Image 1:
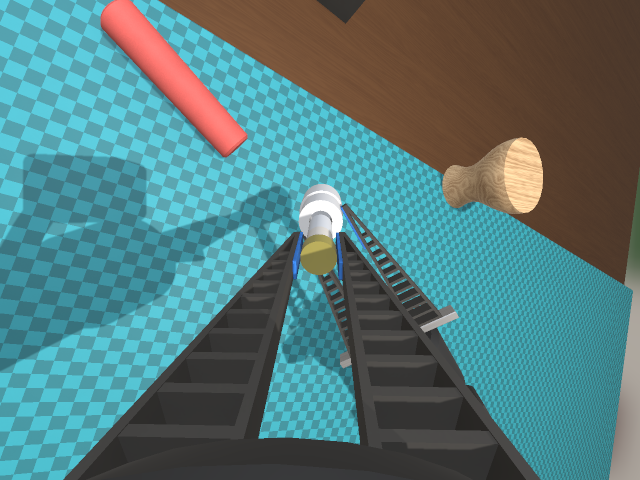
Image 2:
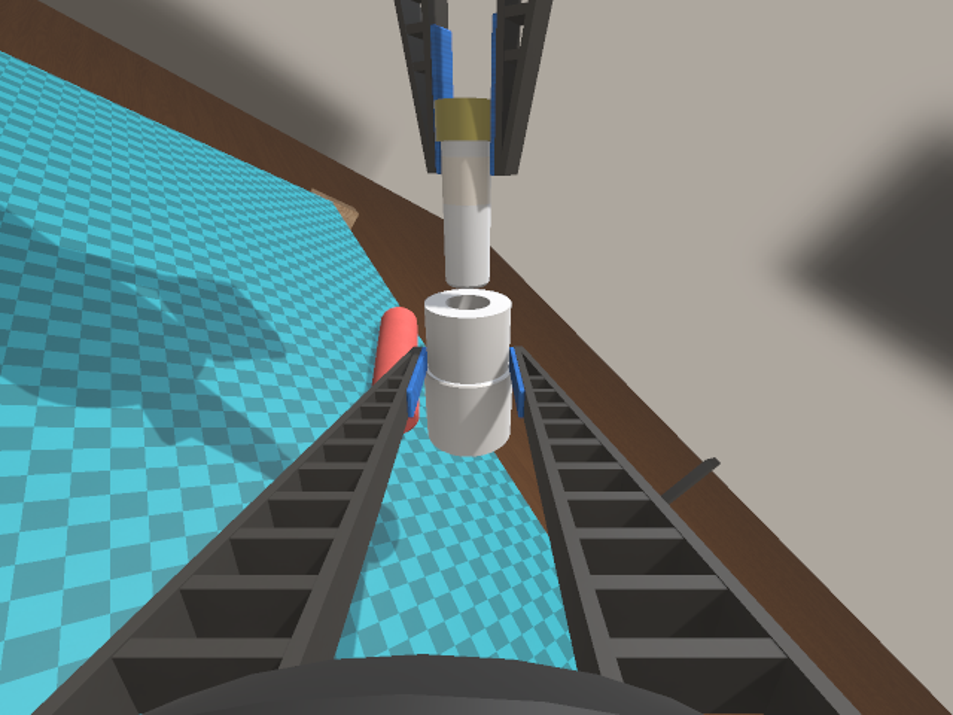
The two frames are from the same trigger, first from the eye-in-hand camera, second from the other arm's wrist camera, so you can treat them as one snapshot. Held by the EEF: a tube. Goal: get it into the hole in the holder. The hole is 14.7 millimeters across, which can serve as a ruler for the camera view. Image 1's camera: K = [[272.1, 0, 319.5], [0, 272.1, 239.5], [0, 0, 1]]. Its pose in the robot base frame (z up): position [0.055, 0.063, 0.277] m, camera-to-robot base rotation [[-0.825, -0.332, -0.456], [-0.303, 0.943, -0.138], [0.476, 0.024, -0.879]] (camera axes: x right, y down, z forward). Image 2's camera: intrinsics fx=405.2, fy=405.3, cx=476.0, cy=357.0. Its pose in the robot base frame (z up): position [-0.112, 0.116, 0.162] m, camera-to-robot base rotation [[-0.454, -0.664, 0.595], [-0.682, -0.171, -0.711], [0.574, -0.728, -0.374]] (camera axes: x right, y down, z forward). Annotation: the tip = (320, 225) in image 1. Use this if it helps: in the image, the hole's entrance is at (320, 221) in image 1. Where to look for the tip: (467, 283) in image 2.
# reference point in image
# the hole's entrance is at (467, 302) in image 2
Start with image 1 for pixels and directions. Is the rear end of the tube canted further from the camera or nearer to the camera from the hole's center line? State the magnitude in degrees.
0°

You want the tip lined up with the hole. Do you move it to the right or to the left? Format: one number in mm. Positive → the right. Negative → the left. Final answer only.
0.0
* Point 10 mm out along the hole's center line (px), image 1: (320, 226)
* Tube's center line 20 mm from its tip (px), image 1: (319, 236)
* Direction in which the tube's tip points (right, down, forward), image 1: [0.02, -0.36, 0.93]
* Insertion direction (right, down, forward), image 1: [0.02, -0.36, 0.93]
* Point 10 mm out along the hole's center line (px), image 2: (467, 271)
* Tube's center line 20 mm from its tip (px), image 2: (466, 216)
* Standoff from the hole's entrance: 6.3 mm
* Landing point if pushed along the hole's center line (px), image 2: (467, 302)
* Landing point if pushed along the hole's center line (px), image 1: (320, 221)
